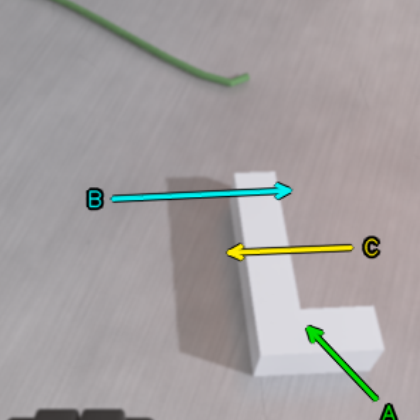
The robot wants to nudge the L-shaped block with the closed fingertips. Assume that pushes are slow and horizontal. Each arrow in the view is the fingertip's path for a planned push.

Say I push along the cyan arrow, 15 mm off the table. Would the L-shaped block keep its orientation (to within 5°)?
No.
